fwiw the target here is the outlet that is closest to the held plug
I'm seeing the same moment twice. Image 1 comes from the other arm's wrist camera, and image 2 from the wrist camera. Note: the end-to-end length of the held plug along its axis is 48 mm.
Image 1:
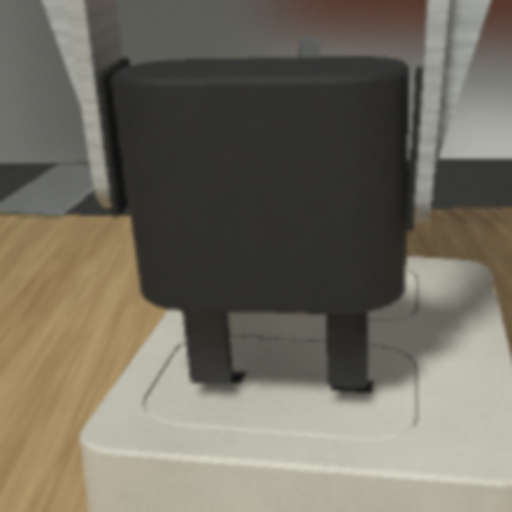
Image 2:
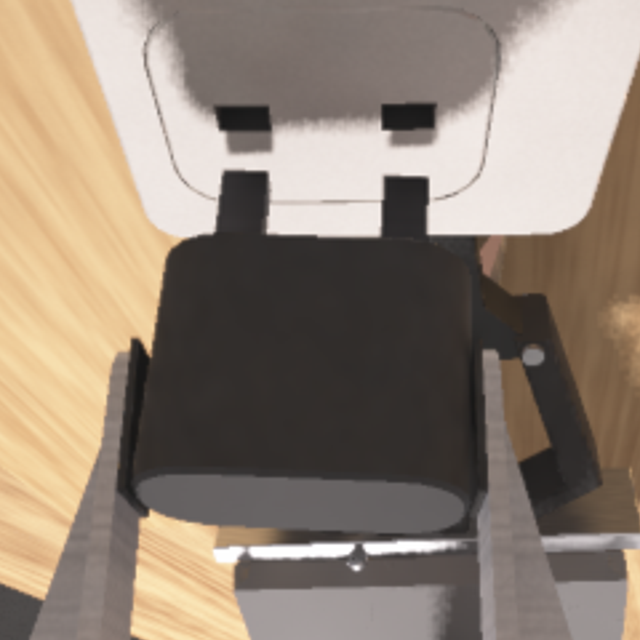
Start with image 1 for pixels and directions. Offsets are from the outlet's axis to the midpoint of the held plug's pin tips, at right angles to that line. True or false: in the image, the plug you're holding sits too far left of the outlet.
True
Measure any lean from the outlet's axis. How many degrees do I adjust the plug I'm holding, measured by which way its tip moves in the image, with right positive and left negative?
-4°
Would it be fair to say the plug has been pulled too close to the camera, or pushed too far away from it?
pulled
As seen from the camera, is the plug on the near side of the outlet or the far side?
near
